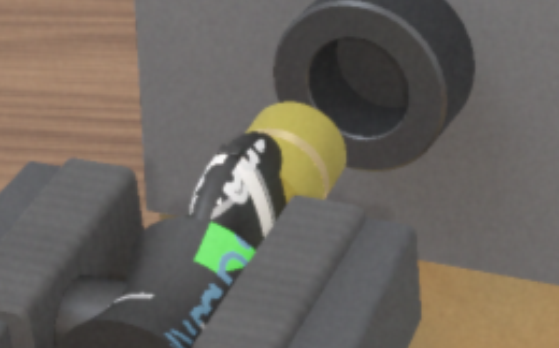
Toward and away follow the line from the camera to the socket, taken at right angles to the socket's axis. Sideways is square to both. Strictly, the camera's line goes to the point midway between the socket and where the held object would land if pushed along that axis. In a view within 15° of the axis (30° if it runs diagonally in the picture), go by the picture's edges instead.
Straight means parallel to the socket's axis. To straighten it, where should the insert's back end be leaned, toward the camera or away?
It should be leaned toward the camera.
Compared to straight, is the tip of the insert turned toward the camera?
Yes
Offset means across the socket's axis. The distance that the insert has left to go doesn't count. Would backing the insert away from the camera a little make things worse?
Yes
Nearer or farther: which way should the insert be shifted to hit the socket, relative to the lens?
Nearer
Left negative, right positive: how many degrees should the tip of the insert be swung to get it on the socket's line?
6°
